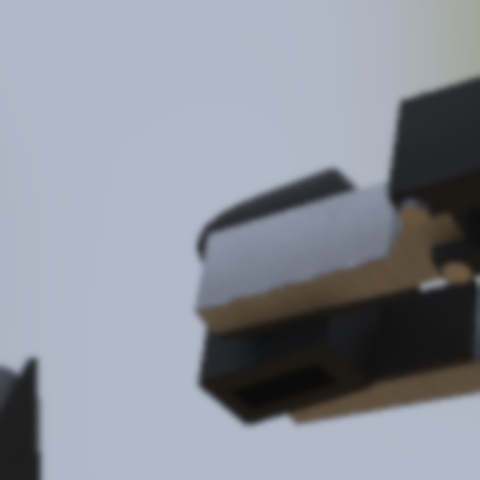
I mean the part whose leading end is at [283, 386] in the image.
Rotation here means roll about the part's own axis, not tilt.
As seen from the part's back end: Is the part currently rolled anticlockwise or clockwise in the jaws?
Clockwise
